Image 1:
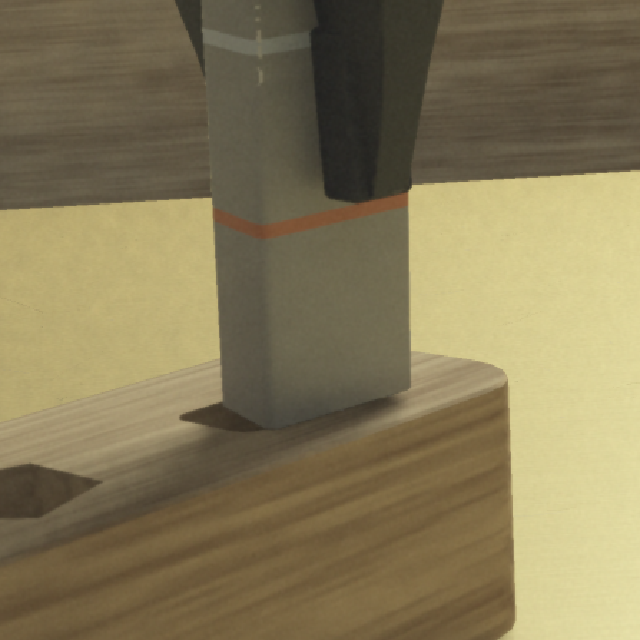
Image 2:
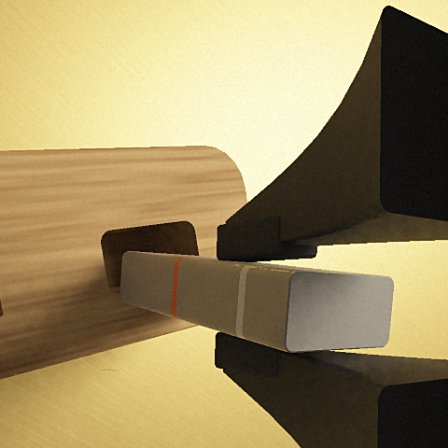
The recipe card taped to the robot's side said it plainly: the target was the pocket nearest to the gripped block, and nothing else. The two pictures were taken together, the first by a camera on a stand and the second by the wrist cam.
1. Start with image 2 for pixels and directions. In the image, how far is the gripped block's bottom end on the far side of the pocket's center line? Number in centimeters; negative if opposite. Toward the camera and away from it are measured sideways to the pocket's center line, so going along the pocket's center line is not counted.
+0.16
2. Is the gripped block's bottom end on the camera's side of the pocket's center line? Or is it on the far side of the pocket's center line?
Far side
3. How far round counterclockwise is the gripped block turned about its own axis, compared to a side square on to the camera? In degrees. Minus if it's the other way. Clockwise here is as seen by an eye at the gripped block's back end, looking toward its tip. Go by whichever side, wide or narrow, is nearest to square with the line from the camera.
+8
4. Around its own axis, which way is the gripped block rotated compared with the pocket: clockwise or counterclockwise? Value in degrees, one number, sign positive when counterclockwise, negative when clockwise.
-12
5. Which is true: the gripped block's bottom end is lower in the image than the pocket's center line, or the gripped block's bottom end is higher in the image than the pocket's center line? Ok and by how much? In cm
0.49 cm lower
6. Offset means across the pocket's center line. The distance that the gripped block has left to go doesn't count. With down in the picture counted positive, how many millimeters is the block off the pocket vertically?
4.9 mm
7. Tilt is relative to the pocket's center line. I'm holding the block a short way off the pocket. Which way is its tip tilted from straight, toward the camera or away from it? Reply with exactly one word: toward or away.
away
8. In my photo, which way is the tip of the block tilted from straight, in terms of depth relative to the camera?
Away from the camera
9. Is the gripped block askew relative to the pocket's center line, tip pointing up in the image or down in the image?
Up
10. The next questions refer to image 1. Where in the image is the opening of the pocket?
[278, 403]
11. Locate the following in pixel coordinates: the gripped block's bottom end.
[317, 396]
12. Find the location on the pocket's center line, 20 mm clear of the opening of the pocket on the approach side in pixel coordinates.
[267, 227]
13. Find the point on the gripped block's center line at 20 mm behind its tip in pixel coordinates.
[312, 223]
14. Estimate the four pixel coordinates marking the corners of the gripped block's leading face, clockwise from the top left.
[218, 404], [361, 363], [416, 388], [270, 432]
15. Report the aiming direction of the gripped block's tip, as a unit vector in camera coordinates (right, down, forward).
[0.03, 0.92, 0.39]
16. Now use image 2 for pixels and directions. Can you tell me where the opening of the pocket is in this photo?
[153, 255]
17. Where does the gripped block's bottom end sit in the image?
[165, 278]
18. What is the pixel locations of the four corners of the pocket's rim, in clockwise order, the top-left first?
[98, 231], [193, 219], [202, 276], [109, 295]
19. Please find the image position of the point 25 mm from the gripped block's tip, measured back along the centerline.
[234, 291]
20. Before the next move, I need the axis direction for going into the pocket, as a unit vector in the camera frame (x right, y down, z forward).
[-0.63, 0.03, 0.77]
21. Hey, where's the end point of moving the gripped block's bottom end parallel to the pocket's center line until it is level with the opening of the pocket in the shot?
[162, 278]
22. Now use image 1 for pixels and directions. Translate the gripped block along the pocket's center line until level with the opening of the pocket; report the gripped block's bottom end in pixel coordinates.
[318, 406]
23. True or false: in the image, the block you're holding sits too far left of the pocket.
False
